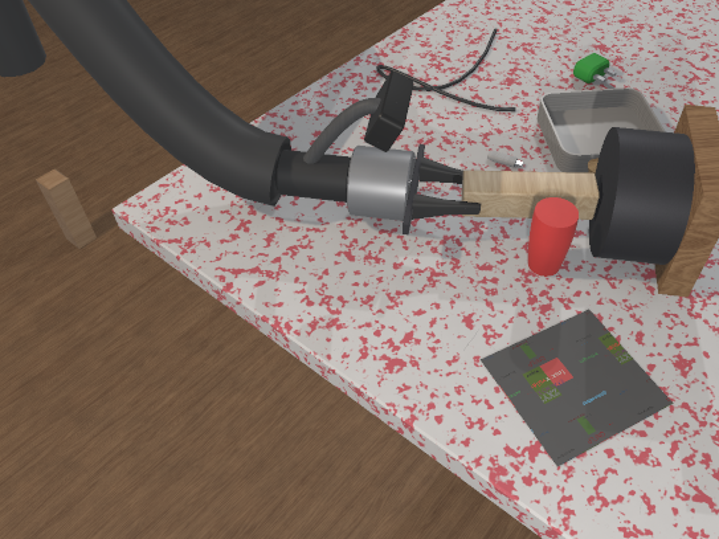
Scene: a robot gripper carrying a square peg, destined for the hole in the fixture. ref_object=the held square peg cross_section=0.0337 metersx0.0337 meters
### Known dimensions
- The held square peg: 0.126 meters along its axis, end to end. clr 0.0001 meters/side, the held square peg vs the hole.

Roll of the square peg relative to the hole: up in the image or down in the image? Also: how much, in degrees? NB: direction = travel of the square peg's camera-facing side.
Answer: 0°
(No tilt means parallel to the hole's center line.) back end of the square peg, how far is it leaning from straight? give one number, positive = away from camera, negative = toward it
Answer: -4°
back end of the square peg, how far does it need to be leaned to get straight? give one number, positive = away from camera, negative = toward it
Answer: +4°
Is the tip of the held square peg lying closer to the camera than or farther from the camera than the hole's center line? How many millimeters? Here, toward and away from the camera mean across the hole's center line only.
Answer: Unclear from this view: probably between 18.0 mm closer and 11.0 mm farther. A closer look or another angle would help.
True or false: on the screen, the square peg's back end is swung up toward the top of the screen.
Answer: False
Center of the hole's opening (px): [598, 197]
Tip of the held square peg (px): [593, 196]
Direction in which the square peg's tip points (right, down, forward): [1.00, 0.03, -0.01]
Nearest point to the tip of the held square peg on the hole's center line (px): [594, 197]
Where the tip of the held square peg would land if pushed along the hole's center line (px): [597, 197]
